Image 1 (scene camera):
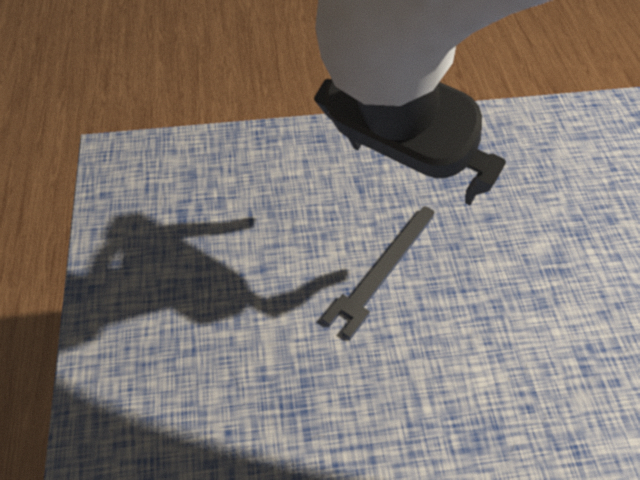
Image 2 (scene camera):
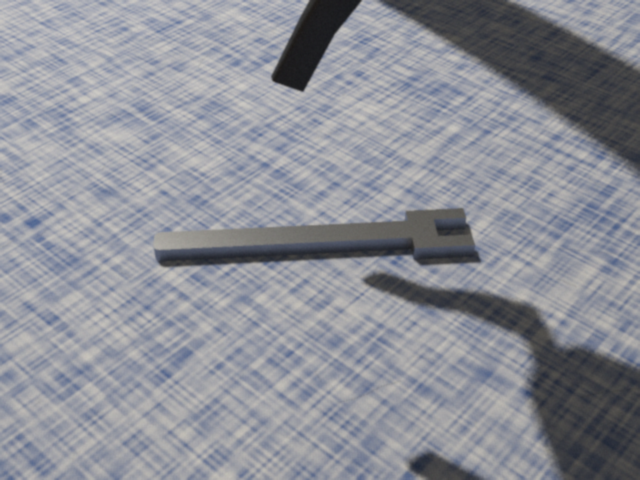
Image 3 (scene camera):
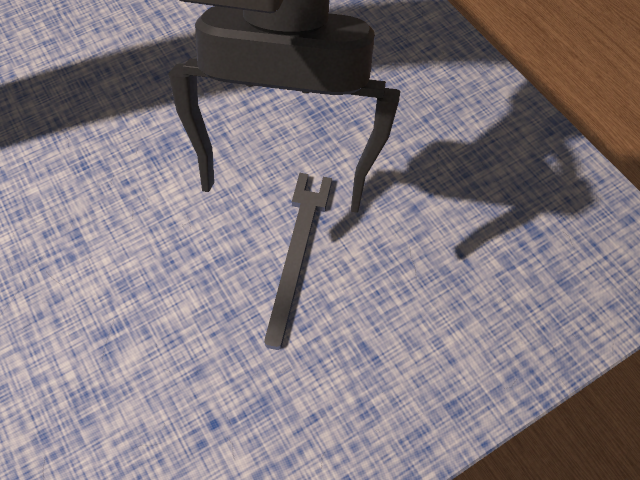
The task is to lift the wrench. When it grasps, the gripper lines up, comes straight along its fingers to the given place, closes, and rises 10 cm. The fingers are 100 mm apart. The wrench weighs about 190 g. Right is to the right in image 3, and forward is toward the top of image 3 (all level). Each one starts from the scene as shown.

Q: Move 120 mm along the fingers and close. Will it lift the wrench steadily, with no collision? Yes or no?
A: No

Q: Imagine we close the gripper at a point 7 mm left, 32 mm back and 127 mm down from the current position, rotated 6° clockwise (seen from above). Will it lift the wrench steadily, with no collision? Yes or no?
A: Yes

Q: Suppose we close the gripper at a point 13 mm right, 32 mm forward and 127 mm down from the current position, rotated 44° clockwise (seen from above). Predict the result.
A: It slips out of the fingers as they lift.

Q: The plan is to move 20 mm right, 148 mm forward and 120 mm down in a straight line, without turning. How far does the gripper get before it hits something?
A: All the way

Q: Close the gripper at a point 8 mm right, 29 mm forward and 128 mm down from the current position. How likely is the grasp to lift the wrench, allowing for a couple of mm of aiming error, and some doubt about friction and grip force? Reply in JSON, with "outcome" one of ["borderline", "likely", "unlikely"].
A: {"outcome": "likely"}

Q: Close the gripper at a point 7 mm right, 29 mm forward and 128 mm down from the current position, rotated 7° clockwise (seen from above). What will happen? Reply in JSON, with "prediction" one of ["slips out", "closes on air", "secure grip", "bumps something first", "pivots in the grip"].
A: {"prediction": "secure grip"}

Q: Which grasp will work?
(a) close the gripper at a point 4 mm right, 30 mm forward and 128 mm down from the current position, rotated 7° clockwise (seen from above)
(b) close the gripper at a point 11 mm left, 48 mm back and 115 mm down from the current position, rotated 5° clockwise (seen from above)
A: (a)
